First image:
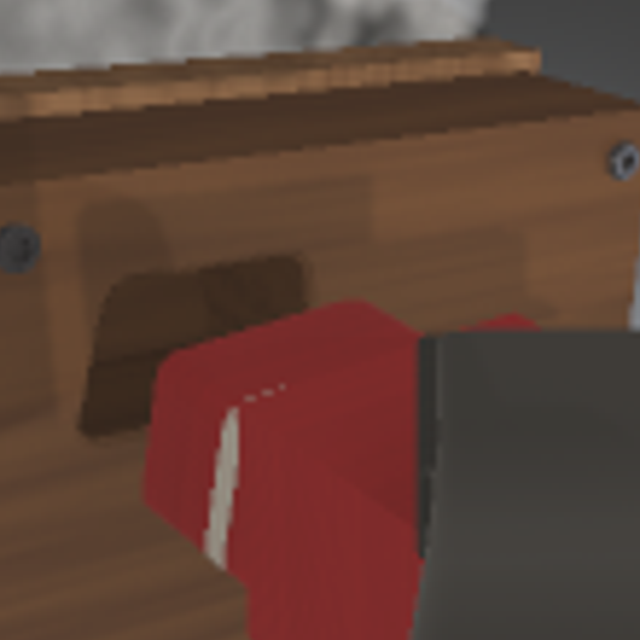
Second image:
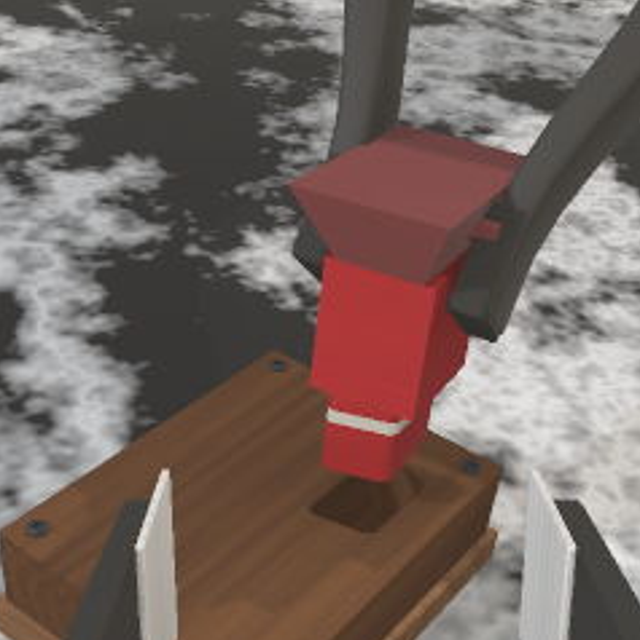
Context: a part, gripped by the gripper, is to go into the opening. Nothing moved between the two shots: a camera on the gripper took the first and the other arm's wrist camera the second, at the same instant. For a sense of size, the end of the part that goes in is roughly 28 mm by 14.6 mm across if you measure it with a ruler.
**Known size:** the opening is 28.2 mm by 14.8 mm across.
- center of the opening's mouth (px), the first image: (210, 344)
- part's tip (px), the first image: (265, 393)
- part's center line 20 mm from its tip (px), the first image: (394, 481)
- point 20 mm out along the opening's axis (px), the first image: (348, 408)
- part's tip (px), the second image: (377, 449)
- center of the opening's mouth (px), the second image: (372, 490)
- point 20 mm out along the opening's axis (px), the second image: (384, 420)
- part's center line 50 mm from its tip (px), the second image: (412, 232)
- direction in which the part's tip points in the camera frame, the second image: [-0.11, 0.85, 0.52]
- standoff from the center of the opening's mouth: 10.3 mm
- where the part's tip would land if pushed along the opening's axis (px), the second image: (371, 484)
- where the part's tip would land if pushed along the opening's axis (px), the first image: (196, 360)
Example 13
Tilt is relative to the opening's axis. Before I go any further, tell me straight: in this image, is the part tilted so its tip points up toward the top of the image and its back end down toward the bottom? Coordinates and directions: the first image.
Yes
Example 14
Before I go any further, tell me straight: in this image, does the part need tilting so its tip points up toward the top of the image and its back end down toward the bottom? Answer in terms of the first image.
No
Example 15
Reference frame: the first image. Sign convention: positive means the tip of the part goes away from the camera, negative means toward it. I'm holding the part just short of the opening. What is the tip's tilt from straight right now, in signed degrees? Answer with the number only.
3
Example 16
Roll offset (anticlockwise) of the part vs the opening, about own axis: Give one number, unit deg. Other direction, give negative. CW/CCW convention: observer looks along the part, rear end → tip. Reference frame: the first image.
+9
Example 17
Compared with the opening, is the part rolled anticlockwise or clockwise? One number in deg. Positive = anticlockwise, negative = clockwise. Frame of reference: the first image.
+9
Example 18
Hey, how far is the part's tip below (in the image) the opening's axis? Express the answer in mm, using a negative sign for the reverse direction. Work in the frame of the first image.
+1.9
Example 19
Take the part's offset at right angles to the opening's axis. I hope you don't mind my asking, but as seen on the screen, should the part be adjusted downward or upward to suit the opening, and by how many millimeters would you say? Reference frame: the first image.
Upward, 1.9 mm
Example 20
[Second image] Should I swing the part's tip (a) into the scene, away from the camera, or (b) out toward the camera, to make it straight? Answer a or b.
a
